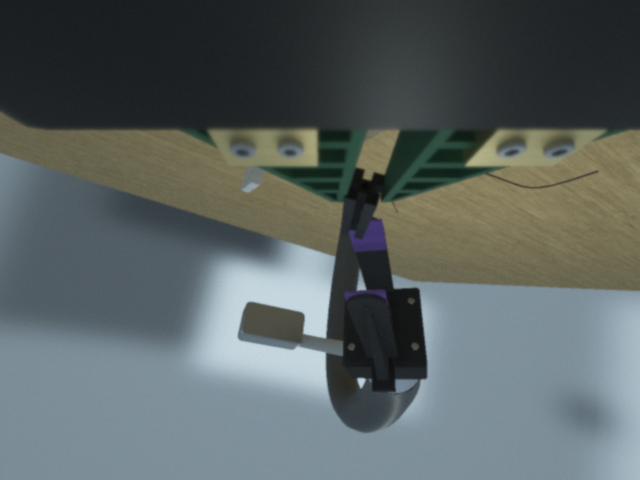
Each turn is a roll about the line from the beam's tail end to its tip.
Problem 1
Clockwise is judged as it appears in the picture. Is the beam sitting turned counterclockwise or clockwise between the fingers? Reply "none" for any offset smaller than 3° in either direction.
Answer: Clockwise

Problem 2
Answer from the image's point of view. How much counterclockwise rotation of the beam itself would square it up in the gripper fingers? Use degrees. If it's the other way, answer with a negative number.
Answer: 17

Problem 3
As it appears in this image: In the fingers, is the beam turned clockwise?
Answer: Yes
